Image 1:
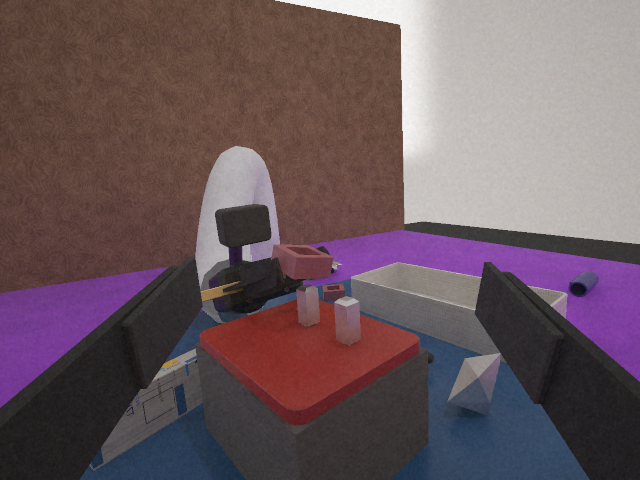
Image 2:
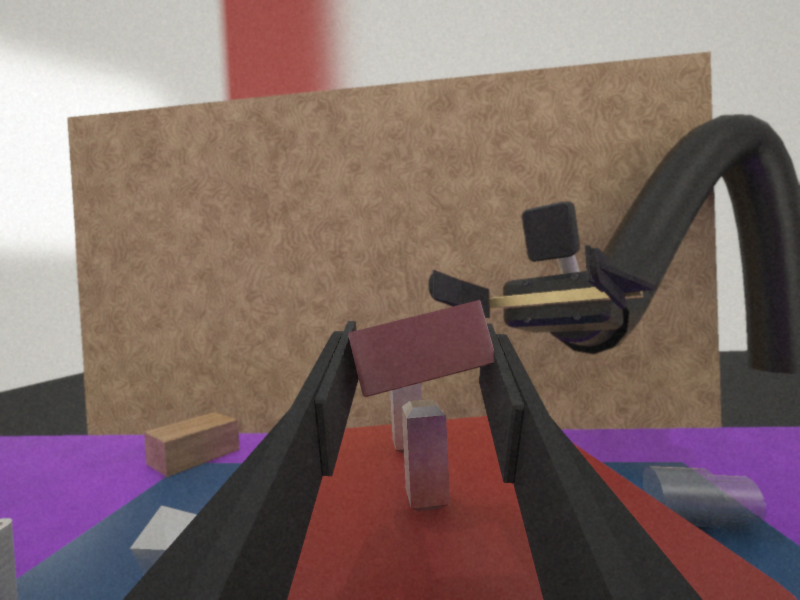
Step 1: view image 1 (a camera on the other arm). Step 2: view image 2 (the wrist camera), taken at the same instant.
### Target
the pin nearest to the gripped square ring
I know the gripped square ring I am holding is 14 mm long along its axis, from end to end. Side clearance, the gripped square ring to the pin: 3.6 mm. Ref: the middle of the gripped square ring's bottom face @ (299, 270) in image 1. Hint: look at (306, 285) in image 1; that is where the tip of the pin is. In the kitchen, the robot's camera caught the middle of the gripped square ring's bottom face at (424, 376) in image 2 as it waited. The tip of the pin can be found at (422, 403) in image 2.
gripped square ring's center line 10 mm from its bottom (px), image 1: (302, 256)
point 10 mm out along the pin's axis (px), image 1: (305, 270)
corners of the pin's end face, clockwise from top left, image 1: (300, 286), (307, 283), (313, 285), (305, 288)
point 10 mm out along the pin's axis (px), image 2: (420, 365)
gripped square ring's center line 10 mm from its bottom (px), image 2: (414, 336)
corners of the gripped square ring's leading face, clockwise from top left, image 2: (367, 386), (468, 360), (499, 362), (362, 398)
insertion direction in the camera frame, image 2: [0.05, 1.00, 0.02]
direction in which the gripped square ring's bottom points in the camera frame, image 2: [0.25, 0.96, -0.12]
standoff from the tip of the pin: 8.8 mm
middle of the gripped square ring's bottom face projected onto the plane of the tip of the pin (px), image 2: (426, 411)
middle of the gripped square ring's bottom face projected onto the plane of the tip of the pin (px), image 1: (300, 283)
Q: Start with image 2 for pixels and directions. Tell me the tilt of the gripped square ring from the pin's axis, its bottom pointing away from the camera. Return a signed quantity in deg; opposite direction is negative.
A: -8.1
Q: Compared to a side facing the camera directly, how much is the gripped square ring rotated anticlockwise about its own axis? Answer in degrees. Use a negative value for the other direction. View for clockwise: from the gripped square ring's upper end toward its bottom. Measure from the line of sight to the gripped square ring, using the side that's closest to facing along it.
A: 5.1
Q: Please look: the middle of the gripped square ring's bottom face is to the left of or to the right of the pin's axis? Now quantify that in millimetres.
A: 0.8 mm right
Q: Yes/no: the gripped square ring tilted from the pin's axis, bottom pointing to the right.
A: yes
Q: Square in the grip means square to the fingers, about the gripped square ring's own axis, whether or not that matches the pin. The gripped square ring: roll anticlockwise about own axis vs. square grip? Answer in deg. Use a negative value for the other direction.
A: 5.5
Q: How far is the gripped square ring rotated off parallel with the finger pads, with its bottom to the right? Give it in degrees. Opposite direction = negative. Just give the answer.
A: 15.4
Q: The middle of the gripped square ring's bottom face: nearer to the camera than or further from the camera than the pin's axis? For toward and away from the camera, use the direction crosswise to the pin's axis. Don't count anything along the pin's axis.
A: nearer
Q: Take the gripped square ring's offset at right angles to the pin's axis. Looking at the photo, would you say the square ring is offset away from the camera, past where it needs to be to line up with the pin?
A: No
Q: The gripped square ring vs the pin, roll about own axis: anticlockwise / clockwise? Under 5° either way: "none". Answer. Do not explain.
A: none
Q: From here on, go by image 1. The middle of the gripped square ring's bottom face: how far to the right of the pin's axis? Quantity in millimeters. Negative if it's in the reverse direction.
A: -3.9
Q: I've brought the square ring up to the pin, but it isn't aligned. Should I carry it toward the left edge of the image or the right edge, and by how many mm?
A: The right edge, 3.9 mm
